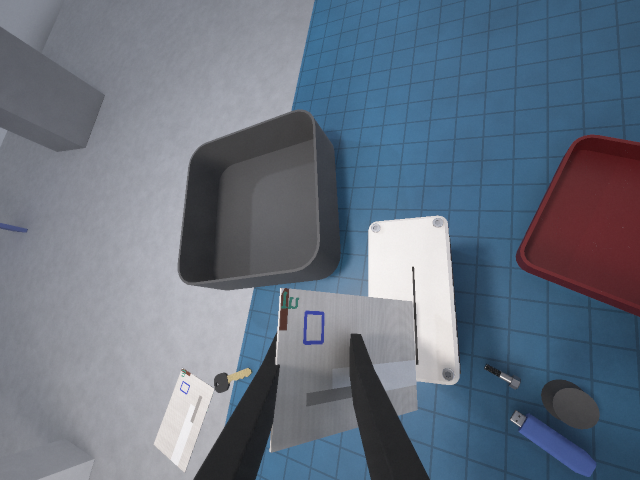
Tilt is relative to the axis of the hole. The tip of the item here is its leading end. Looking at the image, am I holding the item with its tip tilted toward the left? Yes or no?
No
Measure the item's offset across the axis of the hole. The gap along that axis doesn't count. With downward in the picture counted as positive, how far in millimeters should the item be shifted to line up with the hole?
-20.6 mm
